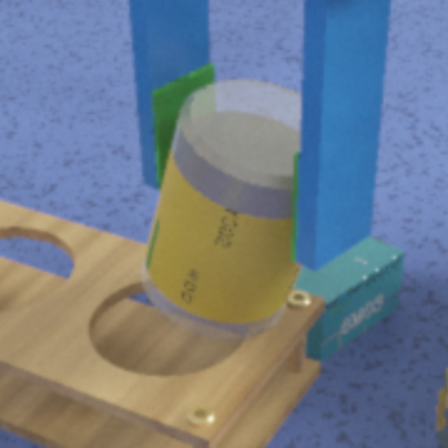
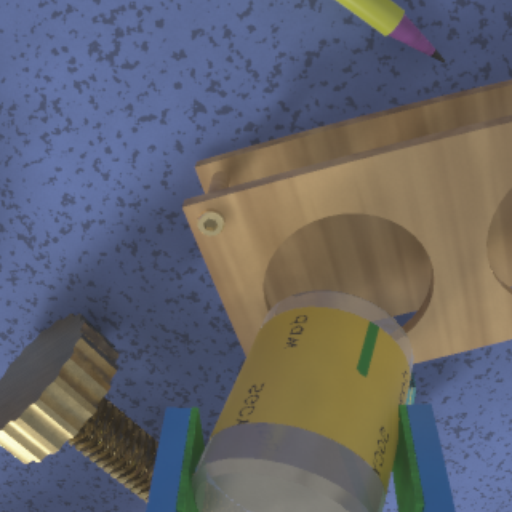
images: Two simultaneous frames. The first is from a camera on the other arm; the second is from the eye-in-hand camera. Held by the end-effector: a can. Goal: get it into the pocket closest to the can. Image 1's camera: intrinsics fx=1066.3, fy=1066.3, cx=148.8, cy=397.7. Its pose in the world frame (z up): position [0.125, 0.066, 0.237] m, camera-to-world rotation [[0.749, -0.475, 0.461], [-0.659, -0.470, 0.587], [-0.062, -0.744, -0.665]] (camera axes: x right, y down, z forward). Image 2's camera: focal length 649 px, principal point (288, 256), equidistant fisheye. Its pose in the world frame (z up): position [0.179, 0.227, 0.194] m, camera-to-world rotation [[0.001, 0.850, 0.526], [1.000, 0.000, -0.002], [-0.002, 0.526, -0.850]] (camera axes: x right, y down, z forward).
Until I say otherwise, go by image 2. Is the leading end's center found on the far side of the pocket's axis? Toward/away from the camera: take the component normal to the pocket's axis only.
Yes
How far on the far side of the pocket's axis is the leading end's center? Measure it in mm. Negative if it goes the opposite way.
+13.5
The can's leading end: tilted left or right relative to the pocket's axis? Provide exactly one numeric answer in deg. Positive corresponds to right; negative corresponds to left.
+16
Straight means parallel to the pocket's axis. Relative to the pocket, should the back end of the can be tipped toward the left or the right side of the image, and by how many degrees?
Toward the right side, 16 degrees
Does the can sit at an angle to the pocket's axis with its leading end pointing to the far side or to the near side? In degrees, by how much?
Near side, 3 degrees
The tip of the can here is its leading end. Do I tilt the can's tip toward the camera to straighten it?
No.
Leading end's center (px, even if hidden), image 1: (212, 289)
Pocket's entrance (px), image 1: (168, 324)
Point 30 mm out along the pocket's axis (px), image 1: (162, 230)
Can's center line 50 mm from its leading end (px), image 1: (260, 141)
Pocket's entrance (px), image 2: (349, 289)
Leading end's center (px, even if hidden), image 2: (337, 346)
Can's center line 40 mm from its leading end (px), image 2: (296, 469)
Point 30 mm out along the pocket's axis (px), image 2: (359, 367)
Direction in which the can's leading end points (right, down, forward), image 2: [0.27, -0.58, 0.77]
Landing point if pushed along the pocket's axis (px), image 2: (336, 332)
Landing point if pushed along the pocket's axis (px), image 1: (213, 305)
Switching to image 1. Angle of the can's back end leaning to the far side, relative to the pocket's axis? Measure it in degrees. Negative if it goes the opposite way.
-8
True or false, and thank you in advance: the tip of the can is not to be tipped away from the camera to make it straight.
True
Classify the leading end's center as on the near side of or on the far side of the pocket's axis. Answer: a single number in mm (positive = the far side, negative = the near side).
+7.2
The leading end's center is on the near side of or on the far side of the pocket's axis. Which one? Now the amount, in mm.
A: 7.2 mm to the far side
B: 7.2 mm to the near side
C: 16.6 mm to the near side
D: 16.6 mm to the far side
A
